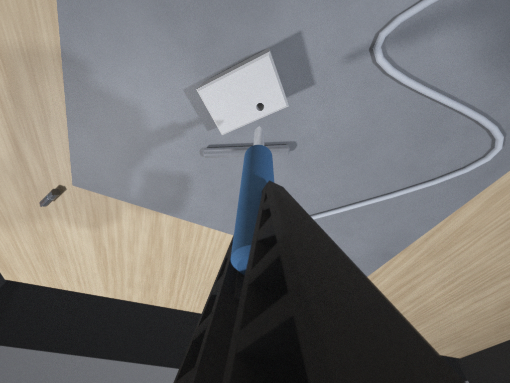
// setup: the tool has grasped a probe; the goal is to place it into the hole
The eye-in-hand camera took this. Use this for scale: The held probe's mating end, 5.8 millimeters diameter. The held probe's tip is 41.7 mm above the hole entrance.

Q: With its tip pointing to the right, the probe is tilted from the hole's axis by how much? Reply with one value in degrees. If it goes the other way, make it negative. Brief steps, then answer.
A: Tip at (259, 126)
50 mm back along its center line: (258, 168)
If it were straight, that would be at (257, 167)
The difference has a component of 0.2 px to the right
At about 2.2 px/mm, that's 0.2 / 2.2 = 0.1 mm
Its rear end leans asin(0.1 / 50) = 0° that way
Answer: 0
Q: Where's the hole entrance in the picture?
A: (260, 106)
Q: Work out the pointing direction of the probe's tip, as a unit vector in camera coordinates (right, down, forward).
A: [0.03, -0.61, 0.79]
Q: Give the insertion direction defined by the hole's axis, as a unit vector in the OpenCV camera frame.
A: [0.03, -0.60, 0.80]
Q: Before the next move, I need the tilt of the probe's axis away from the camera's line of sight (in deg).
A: 21
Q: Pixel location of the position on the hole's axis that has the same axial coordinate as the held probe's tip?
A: (259, 126)
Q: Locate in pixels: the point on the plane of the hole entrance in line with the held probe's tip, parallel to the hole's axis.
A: (259, 106)
